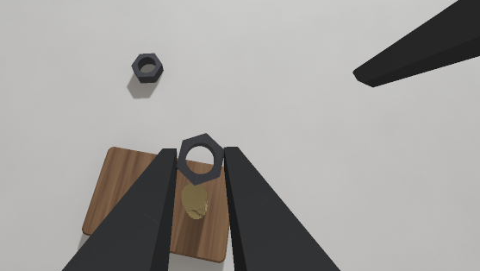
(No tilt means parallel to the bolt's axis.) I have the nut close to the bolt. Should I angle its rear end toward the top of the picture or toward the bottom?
Top

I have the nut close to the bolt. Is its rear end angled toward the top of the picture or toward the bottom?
Bottom

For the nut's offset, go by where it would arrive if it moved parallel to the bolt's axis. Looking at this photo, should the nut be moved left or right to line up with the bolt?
It should be moved left.

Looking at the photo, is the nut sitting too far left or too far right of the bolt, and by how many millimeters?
Too far right, 2.2 mm

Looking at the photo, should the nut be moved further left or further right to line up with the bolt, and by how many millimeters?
Further left, 2.2 mm

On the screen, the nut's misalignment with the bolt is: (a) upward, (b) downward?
(a) upward

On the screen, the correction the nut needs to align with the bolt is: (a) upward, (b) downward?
(b) downward

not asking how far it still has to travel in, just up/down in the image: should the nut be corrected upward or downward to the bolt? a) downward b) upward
a

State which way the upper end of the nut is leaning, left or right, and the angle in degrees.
Right, 3.8 degrees
